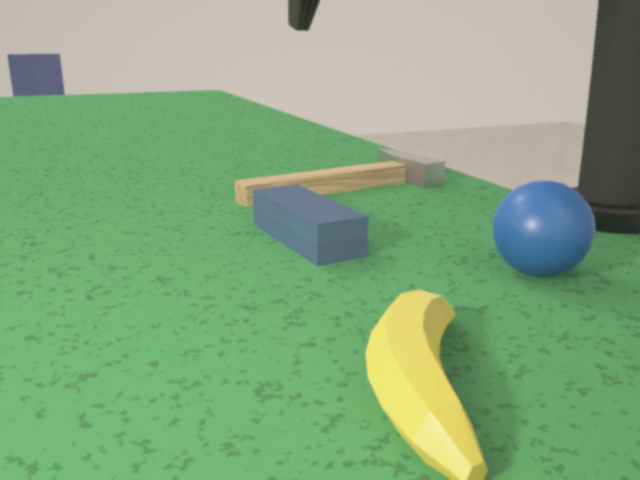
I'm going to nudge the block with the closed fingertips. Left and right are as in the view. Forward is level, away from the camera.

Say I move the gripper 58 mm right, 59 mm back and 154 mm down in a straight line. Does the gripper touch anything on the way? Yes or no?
Yes
